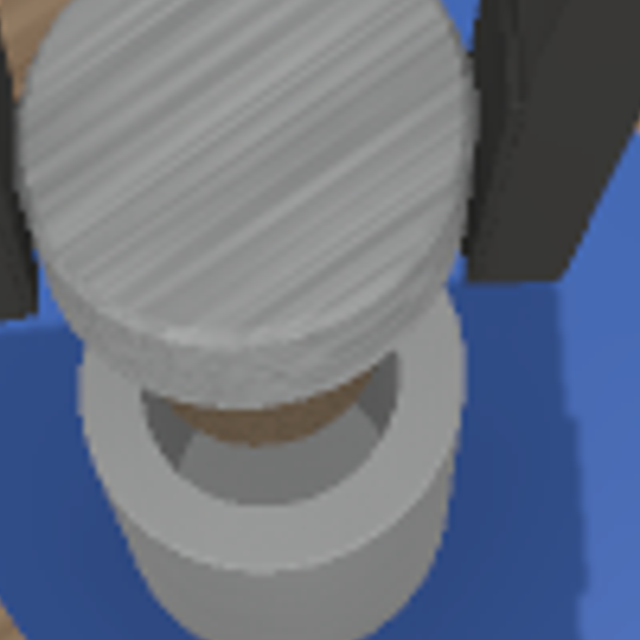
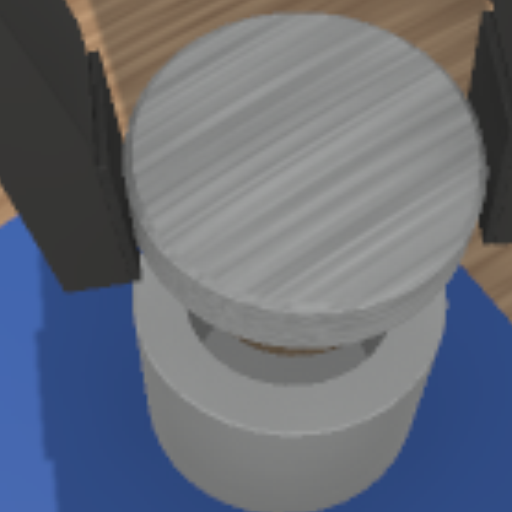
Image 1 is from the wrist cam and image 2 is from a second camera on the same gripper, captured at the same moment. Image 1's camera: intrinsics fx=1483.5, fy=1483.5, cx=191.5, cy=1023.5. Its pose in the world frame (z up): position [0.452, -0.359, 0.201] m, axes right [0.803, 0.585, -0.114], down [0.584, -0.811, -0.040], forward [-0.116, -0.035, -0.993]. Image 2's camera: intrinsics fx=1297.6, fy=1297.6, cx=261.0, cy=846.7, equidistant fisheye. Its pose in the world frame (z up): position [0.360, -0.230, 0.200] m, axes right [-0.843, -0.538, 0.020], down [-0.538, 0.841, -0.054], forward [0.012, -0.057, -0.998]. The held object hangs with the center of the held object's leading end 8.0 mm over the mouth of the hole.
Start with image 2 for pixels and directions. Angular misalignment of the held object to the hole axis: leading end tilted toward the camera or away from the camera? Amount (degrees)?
away, 4°
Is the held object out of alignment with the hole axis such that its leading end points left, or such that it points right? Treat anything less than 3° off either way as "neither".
neither
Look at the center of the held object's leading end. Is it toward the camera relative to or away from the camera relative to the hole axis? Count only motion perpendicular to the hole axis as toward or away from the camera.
toward
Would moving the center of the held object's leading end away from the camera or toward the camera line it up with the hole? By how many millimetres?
away, 0.9 mm
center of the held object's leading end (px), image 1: [263, 334]
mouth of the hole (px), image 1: [269, 379]
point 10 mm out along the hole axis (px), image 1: [263, 333]
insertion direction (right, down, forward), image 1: [0.11, 0.04, 0.99]
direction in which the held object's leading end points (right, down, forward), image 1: [0.11, 0.10, 0.99]
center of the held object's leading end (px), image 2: [294, 269]
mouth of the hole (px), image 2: [290, 291]
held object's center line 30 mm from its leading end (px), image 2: [306, 155]
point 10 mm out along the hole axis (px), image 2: [293, 255]
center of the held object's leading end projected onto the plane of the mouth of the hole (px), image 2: [291, 297]
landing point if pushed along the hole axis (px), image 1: [268, 370]
